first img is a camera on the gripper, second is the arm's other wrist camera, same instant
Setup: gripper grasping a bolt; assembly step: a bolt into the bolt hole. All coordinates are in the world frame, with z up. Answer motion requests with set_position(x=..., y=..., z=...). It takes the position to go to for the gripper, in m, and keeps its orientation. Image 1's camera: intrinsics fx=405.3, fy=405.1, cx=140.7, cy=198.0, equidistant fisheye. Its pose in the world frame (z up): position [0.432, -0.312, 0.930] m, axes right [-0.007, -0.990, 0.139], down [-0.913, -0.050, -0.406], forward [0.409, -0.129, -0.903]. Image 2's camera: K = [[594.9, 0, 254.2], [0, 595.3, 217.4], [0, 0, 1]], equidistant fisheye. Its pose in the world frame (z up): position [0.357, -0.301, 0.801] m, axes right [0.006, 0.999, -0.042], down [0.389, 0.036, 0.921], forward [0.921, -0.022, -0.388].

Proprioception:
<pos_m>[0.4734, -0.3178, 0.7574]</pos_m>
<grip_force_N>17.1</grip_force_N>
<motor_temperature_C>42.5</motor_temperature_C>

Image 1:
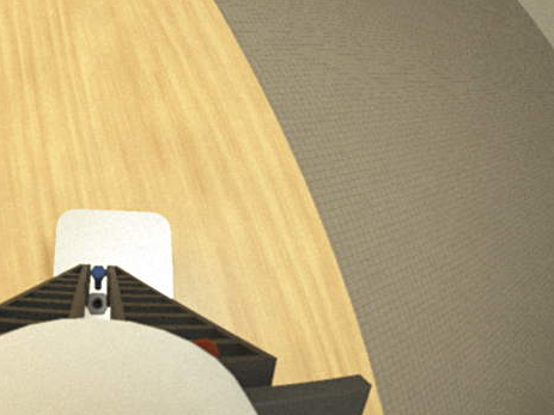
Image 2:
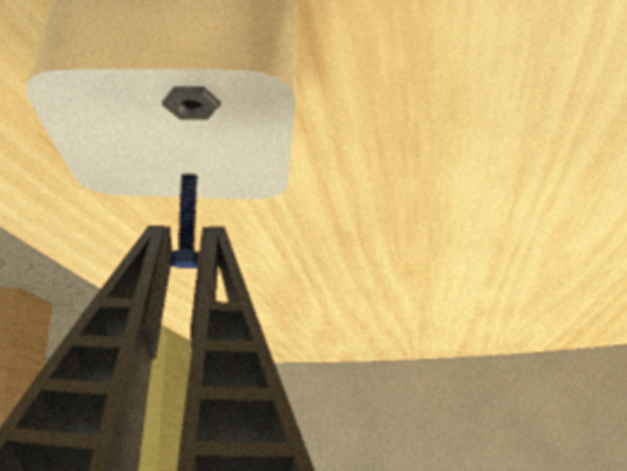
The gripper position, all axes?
[0.4734, -0.3178, 0.7574]

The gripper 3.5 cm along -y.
set_position(x=0.4734, y=-0.3528, z=0.7574)
